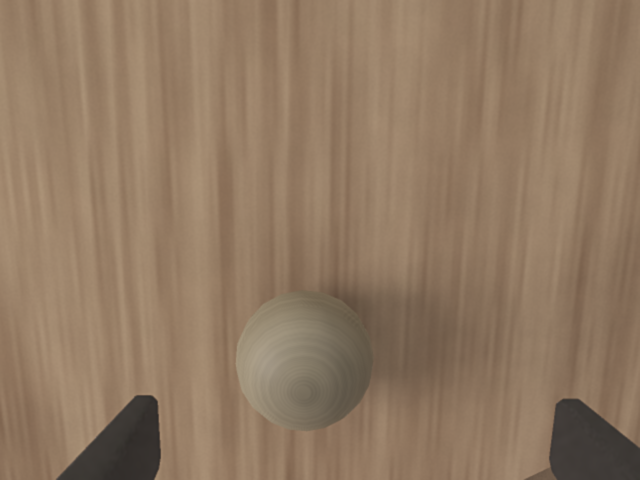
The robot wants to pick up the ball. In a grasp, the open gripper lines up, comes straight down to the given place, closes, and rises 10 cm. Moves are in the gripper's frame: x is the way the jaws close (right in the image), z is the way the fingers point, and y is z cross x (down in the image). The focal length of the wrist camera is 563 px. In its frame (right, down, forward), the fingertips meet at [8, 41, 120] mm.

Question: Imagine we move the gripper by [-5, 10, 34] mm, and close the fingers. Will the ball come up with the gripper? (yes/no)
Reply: yes

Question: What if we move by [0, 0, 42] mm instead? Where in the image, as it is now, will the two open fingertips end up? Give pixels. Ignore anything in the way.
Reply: [199, 346] and [491, 349]
